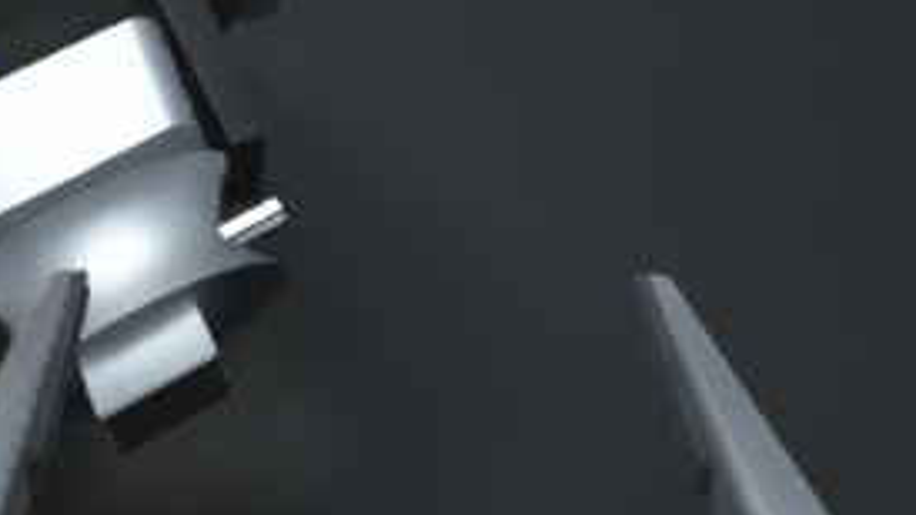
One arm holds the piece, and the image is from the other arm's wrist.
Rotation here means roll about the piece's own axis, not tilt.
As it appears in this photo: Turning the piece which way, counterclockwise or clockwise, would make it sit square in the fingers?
Clockwise

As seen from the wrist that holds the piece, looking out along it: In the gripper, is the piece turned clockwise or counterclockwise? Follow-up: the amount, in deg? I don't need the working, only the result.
15 degrees clockwise

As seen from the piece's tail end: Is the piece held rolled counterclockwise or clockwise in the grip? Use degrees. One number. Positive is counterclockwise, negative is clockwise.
-15

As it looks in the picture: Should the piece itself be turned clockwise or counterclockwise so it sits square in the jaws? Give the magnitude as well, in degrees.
15 degrees clockwise
